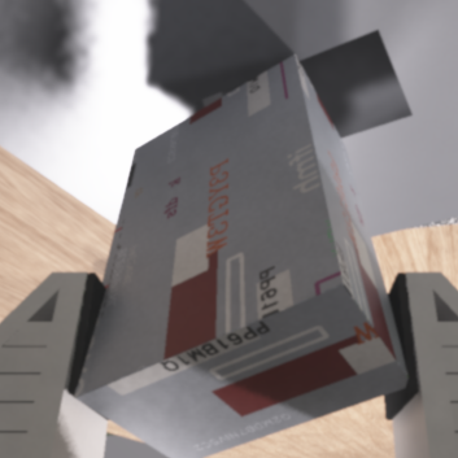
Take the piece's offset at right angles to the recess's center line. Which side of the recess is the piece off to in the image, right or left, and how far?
Left, 13.6 mm
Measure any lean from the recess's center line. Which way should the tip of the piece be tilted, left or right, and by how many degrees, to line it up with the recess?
Right, 3 degrees
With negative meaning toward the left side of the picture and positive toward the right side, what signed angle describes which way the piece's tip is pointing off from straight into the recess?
-3°
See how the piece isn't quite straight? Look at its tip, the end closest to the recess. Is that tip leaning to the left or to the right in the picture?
Left
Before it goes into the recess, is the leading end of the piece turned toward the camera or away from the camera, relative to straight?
away
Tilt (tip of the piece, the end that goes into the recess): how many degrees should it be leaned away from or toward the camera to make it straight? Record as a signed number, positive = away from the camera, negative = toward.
-20°
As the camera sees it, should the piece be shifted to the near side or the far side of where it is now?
the near side
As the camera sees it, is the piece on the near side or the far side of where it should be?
the far side
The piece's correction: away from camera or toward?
Toward the camera.
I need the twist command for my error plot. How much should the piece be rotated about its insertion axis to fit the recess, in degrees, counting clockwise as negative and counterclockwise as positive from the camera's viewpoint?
-2°
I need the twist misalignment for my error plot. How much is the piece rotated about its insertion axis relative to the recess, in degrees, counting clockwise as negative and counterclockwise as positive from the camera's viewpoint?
2°
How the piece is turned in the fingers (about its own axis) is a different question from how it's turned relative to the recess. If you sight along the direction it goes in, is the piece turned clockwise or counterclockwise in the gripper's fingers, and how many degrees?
Counterclockwise, 29 degrees
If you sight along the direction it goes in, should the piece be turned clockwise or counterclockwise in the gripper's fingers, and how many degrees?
Clockwise, 29 degrees
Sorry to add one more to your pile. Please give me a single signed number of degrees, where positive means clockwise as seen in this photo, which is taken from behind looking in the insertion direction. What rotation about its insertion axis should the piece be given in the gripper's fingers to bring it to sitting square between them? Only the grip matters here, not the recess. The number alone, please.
29
